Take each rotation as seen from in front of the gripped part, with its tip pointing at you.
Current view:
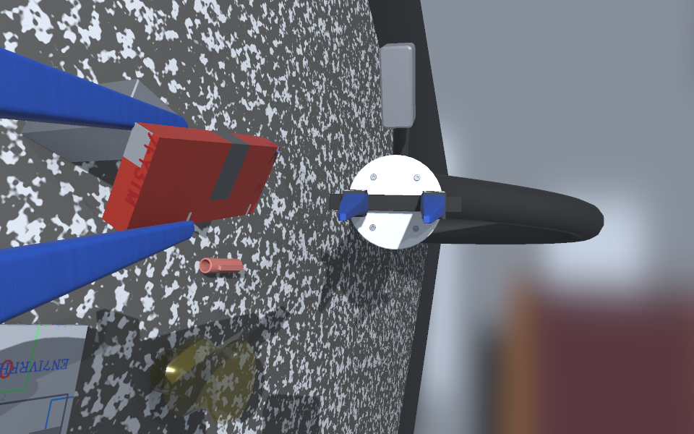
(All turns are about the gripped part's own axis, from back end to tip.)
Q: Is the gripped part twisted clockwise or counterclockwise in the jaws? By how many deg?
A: counterclockwise, 29 degrees
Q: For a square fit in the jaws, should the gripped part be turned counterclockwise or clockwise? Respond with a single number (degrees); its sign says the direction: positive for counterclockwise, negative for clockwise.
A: -29
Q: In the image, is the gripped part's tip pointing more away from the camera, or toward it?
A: away
